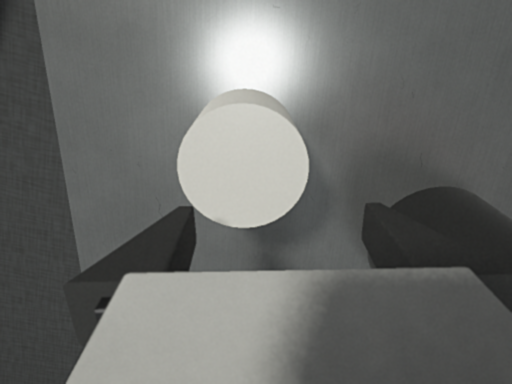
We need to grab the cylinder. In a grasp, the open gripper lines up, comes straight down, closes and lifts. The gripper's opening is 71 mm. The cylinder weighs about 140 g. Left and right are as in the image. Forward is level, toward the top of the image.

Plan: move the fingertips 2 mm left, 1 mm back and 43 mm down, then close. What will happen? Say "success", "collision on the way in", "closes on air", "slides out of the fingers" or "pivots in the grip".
collision on the way in

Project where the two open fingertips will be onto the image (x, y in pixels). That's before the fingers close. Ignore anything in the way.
(203, 187) and (335, 184)

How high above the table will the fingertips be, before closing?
31 mm

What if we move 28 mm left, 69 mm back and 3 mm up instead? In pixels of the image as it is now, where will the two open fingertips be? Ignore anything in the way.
(145, 351) and (290, 348)

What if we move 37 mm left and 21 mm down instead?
(123, 203) and (272, 201)
